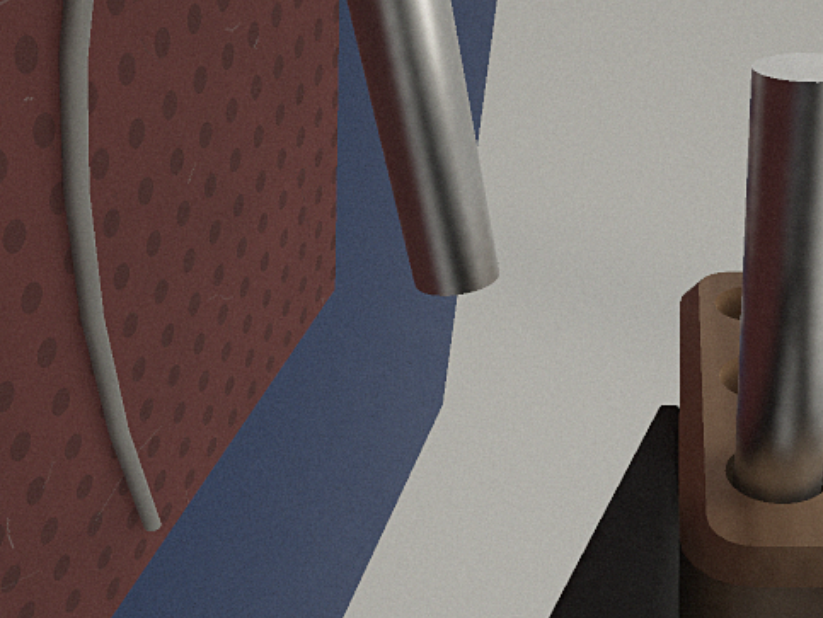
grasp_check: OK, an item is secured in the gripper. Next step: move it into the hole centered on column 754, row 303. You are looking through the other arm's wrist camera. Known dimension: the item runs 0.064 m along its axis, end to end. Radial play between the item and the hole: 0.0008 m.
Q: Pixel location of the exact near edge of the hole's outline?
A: x=760, y=321
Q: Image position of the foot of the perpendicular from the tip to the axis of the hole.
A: x=760, y=204
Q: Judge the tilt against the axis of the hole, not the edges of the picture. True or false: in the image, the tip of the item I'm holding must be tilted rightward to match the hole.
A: False
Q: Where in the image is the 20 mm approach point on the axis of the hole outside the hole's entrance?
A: x=764, y=124
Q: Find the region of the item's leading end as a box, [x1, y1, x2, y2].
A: [415, 261, 499, 295]
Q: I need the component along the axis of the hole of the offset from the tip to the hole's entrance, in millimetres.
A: 11.7
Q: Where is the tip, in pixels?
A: x=457, y=278
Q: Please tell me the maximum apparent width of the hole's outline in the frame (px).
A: 80
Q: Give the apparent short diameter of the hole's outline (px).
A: 36
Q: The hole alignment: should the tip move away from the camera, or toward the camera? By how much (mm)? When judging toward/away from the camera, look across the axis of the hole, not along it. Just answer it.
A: 16.7 mm away
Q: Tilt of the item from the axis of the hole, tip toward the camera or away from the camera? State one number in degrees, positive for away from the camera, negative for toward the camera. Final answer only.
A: -2
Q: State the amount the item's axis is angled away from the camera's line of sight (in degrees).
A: 68
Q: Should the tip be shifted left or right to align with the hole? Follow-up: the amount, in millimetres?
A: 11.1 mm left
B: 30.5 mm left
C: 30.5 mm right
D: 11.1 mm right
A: C
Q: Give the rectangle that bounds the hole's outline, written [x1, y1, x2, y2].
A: [715, 286, 795, 321]
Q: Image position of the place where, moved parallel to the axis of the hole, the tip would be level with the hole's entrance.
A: x=474, y=386
